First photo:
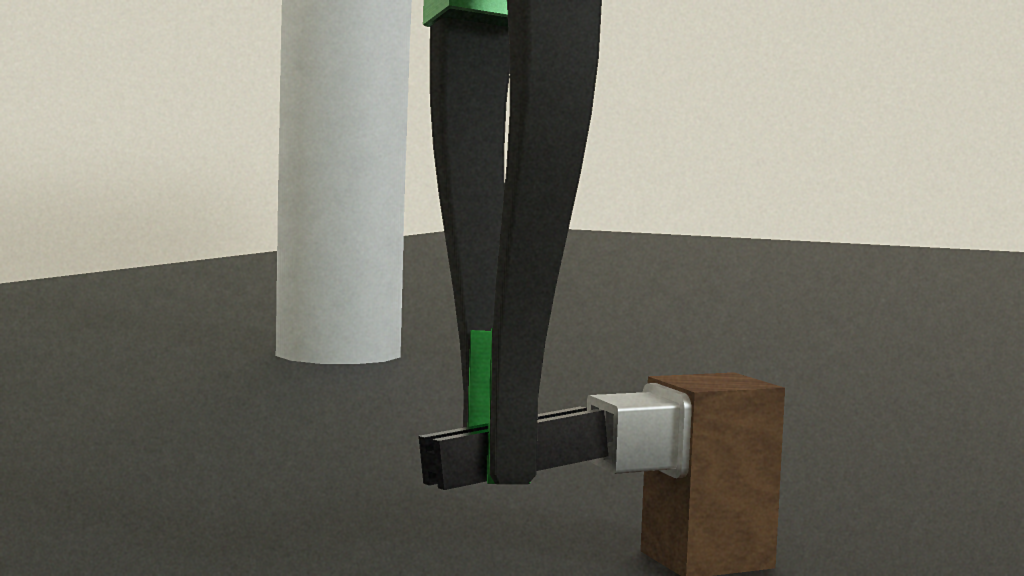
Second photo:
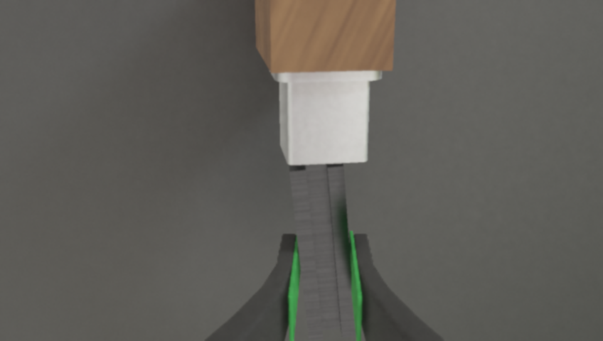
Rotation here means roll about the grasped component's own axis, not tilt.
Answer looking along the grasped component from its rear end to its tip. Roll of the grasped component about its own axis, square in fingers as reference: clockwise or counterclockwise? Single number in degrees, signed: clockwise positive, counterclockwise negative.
4

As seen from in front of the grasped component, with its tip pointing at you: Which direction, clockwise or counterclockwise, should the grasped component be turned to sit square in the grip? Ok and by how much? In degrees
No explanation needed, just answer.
4 degrees clockwise

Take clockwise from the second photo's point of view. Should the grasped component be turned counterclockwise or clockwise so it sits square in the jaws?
clockwise

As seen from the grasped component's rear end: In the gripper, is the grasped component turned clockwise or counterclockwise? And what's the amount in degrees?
4 degrees clockwise
